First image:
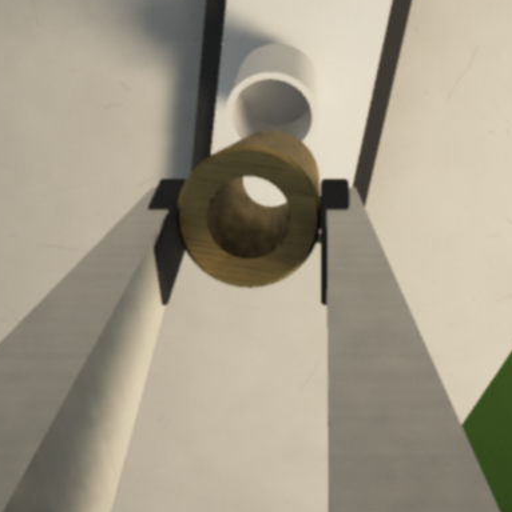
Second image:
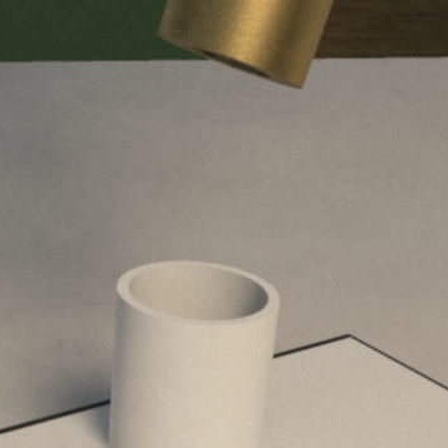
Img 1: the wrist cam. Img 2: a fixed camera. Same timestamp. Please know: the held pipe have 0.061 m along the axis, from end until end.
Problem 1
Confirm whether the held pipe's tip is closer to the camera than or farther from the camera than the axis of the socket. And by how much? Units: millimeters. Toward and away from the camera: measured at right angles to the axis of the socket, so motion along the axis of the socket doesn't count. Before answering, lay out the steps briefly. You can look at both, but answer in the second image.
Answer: The second image: tip at (230, 62), socket at (198, 291)
The first image: tip at (270, 178), socket at (272, 117)
Let g be the gap along the axis, d the offset away from the second image's camera, and s the offset to the right in the second image
s ≈ 1.9 mm
In the second image it looks 41.0 mm out along the axis: 0.92 g + 0.38 d = 41.0
In the first image it looks 2.9 mm across the axis (right is positive): -0.79 d + 0.62 s = 2.9
Solving: g = 45.5 mm, d = -2.2 mm
=> 2.2 mm closer
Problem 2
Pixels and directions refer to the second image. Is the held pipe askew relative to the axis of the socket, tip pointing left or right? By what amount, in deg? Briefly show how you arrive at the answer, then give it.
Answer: Tip at (230, 62)
10 mm back along its center line: (248, 6)
If it were straight, that would be at (235, 3)
The difference has a component of 13.4 px right
At about 5.7 px/mm, that's 13.4 / 5.7 = 2.4 mm
Its back end leans asin(2.4 / 10) = 14° that way, so its tip points left
=> 14° left
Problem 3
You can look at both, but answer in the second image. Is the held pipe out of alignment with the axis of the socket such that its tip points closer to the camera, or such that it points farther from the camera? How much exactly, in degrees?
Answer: 16° closer
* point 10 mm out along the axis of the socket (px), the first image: (269, 128)
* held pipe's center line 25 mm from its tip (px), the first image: (263, 191)
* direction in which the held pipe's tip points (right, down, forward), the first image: [-0.01, -0.10, 0.99]
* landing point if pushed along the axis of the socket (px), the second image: (208, 296)
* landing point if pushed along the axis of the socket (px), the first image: (280, 118)
